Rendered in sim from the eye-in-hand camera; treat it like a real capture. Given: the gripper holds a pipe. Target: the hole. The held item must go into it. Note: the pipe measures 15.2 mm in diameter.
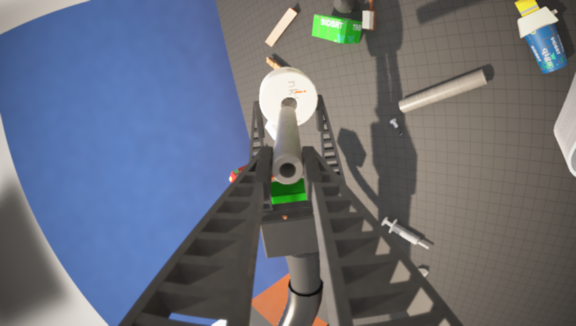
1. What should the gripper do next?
Tilt the pipe's rear end 4° right and 6° away from the camera, pivoting on its leading end. Move the pipe 4.5 mm right. Then guide it straight in.
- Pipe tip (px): (287, 114)
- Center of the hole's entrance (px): (289, 105)
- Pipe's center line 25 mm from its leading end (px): (287, 122)
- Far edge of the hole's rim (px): (292, 112)

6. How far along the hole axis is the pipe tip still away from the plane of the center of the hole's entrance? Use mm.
Can't tell exactly at this size: about 9 to 34 mm. A closer look would help.
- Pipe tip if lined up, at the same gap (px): (292, 112)
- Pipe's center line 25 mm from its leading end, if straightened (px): (290, 125)
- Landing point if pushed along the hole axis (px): (285, 106)
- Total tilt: 7°
